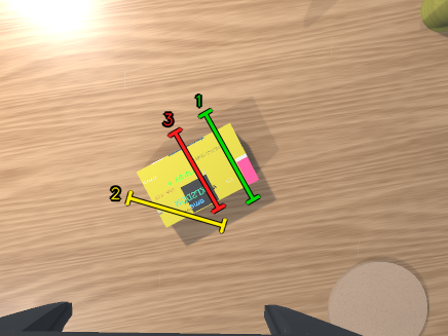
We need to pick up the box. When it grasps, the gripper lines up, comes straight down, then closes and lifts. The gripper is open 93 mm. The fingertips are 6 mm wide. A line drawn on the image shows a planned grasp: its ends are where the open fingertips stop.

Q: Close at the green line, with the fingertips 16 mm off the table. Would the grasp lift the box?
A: Yes
